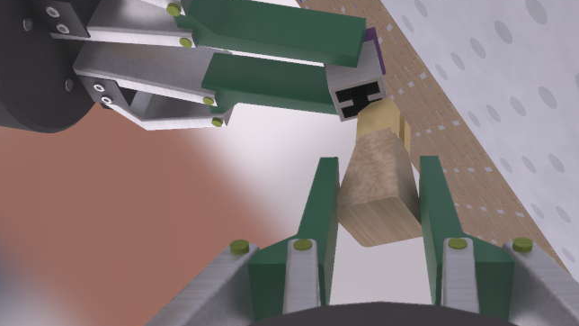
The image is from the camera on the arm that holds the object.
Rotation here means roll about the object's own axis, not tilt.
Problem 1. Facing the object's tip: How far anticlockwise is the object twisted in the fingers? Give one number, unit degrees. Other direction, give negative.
-25.1
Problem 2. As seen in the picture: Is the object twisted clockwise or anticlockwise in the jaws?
Anticlockwise
